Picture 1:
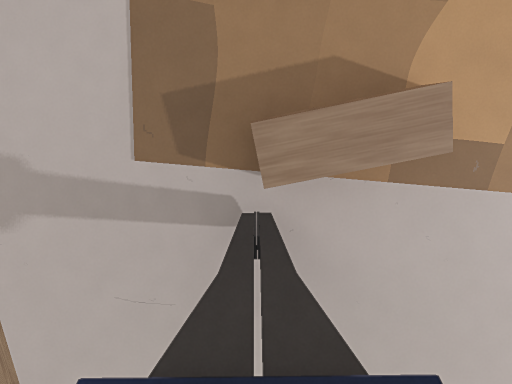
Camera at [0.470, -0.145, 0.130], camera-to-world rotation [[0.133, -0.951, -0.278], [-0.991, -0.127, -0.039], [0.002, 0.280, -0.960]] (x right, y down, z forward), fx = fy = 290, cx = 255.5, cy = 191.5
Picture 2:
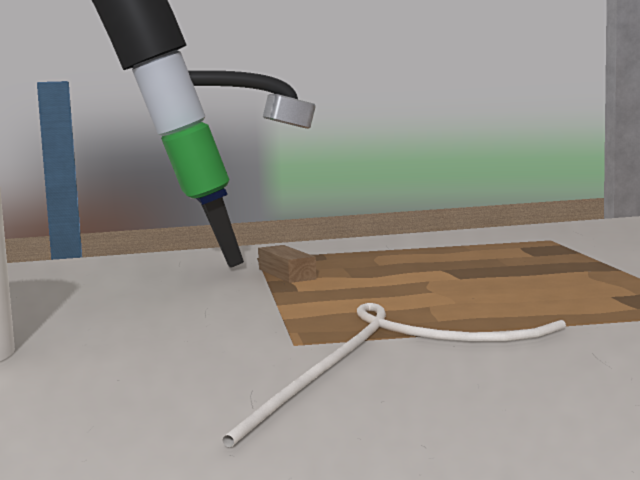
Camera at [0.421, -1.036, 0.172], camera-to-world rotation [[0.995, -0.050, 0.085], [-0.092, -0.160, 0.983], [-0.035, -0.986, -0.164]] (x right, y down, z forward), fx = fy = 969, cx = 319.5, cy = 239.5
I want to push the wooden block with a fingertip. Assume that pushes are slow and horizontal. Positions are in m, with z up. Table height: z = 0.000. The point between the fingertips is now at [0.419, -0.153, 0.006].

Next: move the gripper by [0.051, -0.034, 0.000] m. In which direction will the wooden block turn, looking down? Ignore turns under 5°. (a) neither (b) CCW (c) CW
c

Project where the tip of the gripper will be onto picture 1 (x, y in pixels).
[353, 119]

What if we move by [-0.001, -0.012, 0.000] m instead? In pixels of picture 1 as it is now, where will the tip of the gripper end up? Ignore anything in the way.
[282, 227]

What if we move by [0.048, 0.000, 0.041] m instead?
[280, 120]

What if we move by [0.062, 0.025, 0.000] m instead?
[216, 72]

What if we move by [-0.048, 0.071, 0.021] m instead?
[77, 324]
